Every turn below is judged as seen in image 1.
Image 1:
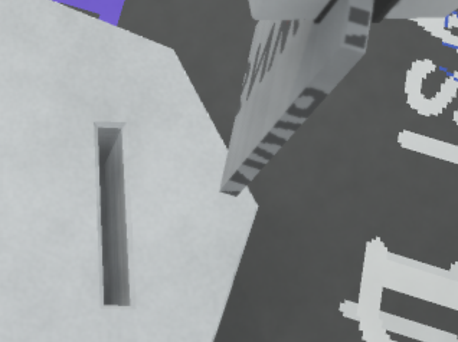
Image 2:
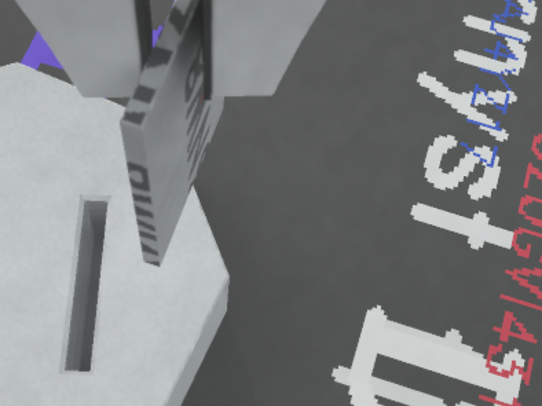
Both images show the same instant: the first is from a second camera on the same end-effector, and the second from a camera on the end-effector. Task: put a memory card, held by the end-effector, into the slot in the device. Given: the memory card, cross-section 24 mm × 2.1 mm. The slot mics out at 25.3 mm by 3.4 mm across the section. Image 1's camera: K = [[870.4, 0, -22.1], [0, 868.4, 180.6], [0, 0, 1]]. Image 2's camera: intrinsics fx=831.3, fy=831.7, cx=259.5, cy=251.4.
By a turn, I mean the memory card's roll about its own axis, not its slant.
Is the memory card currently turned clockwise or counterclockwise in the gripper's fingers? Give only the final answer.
clockwise
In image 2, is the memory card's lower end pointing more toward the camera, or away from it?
away
